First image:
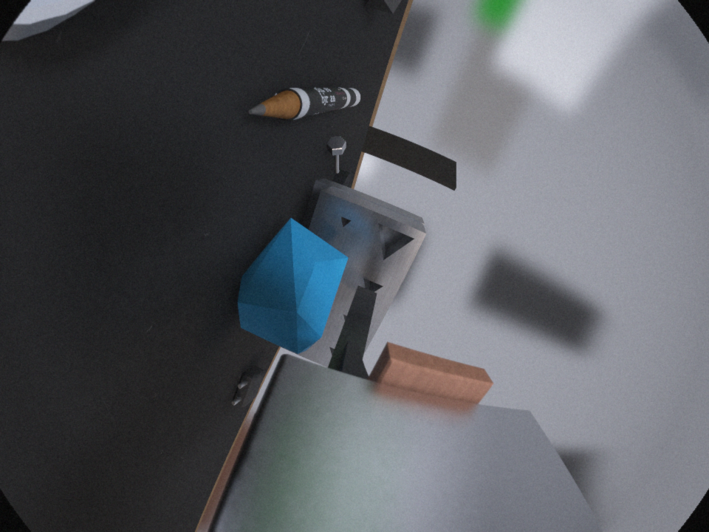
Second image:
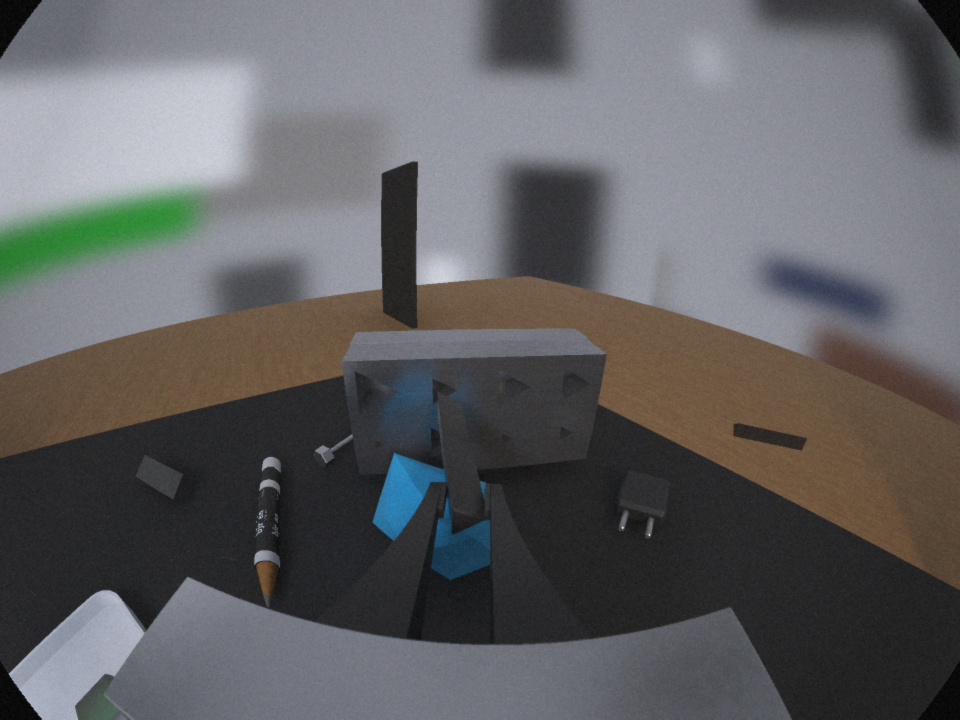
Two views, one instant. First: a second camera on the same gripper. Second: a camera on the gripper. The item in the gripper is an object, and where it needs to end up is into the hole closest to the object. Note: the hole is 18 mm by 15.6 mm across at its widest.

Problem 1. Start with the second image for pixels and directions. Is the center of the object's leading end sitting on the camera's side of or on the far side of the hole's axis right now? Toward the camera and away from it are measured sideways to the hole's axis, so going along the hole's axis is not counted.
Far side
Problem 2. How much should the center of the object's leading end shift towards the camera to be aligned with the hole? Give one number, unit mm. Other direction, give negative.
3.1
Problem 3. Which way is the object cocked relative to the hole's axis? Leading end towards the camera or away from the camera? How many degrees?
0°
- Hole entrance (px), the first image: [371, 287]
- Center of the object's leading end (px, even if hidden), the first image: [365, 293]
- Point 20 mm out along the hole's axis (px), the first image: [368, 298]
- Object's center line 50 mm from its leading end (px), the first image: [354, 329]
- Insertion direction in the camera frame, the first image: [0.18, -0.38, 0.91]
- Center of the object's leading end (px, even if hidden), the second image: [445, 402]
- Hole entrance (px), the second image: [440, 390]
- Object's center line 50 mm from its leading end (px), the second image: [452, 451]
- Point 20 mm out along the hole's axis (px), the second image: [442, 406]
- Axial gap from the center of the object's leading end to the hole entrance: 10.0 mm
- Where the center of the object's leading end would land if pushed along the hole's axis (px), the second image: [444, 394]
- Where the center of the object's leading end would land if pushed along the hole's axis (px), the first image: [367, 287]
